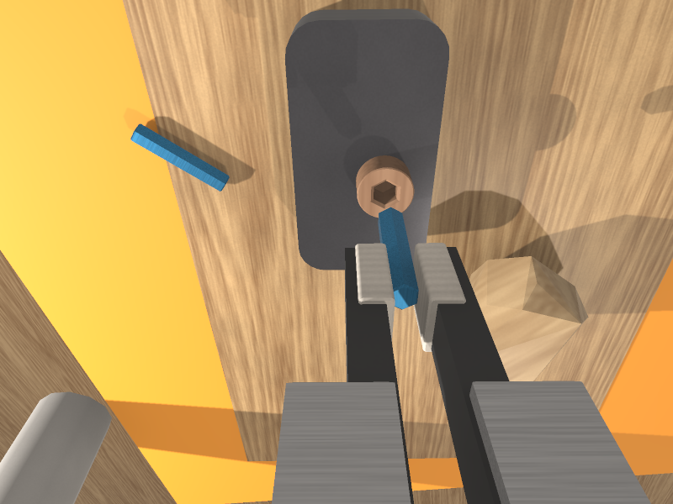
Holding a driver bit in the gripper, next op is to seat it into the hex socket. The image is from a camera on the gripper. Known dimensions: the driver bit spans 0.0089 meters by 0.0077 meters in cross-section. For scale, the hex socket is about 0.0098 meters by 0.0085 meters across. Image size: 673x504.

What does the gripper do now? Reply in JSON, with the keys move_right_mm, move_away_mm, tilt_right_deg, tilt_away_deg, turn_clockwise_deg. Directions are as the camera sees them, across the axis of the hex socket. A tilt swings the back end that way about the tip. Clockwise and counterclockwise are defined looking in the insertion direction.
{"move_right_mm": 0.0, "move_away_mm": 0.0, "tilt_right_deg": 0, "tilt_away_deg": 0, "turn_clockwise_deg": 0}
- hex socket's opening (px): [385, 194]
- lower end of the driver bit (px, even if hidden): [389, 217]
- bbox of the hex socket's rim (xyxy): [373, 182, 397, 205]
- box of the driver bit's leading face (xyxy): [379, 208, 400, 227]
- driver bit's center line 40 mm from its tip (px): [403, 297]
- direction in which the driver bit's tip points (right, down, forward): [0.01, -0.58, 0.81]
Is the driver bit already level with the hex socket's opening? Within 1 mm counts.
no
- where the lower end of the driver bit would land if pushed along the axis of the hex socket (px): [385, 194]
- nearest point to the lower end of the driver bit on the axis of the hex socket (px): [389, 217]
